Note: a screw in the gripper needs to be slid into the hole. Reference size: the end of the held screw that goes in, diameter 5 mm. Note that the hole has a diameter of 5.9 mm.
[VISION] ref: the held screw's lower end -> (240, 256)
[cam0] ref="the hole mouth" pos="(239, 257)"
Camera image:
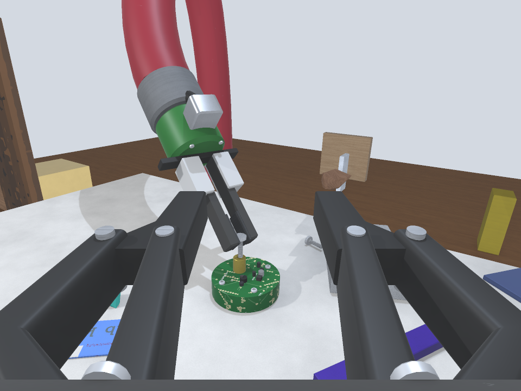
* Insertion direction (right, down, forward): [-0.02, 0.94, 0.35]
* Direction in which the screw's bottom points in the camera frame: [-0.02, 0.94, 0.35]
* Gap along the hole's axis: 1 mm
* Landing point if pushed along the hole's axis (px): (240, 257)

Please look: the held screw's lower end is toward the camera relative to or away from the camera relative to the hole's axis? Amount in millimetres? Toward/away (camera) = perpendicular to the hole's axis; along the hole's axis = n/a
2 mm toward
